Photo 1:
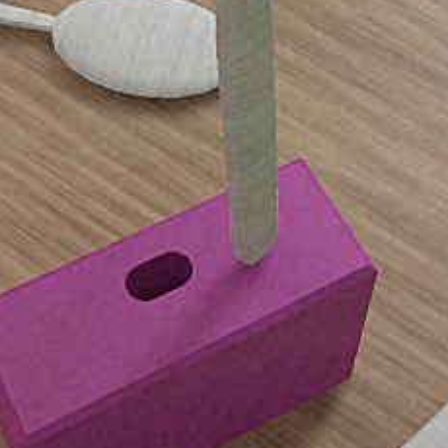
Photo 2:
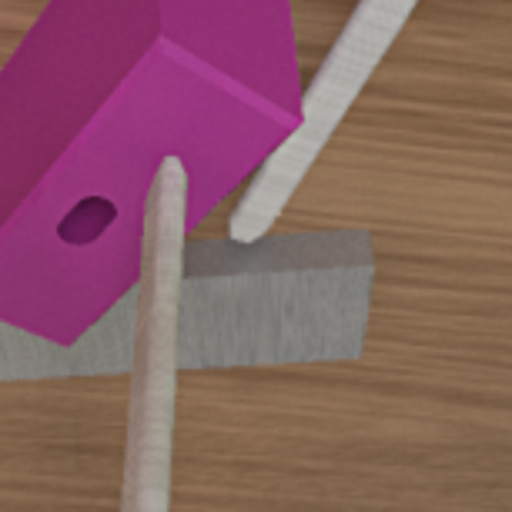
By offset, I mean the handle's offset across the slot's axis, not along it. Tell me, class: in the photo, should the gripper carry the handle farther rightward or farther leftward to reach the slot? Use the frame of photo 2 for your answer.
It should carry it farther leftward.
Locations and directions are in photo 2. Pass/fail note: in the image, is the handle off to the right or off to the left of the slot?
Off to the right
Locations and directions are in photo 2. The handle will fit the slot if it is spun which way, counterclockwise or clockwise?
clockwise
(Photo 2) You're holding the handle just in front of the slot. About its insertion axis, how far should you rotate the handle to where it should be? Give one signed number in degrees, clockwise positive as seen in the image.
+14°
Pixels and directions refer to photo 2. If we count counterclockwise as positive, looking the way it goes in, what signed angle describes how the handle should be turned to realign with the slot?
-14°
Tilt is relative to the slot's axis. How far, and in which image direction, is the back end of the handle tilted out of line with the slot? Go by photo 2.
4° to the left
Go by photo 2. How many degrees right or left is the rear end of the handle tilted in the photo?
4° left.
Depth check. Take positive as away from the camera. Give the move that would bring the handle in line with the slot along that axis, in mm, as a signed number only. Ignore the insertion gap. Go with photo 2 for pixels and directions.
+10
